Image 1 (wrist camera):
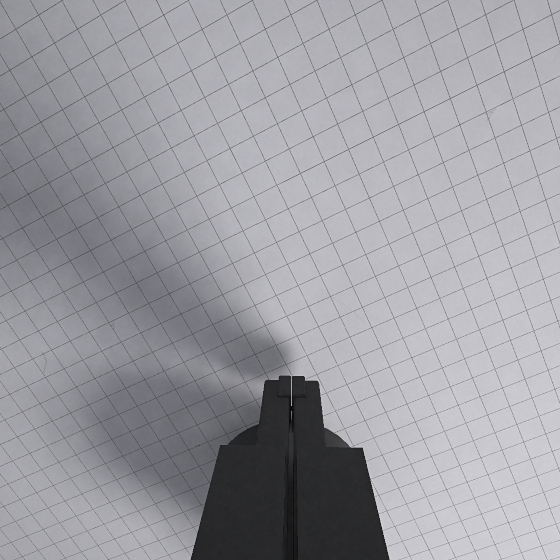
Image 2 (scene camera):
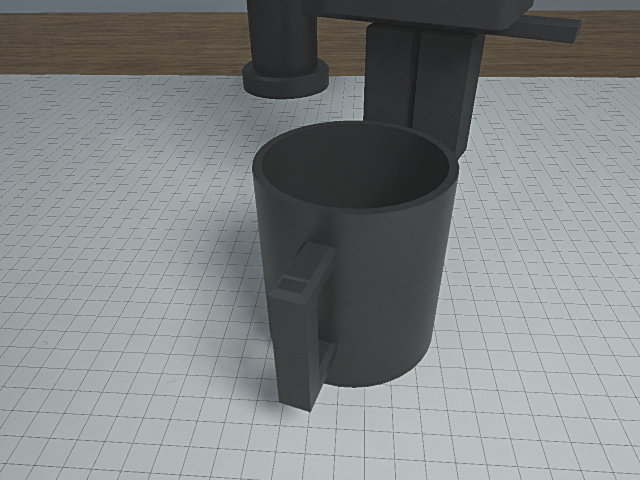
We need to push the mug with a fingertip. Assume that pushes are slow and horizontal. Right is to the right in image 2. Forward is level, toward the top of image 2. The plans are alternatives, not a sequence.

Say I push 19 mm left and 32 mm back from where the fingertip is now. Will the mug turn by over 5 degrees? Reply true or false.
false

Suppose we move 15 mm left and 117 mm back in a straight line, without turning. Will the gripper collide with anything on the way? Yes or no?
Yes

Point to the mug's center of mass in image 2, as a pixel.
(347, 269)

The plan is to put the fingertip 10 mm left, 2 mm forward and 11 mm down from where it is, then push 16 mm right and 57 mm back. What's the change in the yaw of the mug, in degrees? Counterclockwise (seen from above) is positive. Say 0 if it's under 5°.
-35

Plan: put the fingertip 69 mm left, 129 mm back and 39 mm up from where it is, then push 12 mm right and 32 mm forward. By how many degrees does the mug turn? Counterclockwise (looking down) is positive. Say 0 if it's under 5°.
0

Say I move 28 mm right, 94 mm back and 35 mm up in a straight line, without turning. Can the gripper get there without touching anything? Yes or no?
No

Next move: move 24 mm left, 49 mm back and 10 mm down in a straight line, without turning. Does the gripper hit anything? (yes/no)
yes
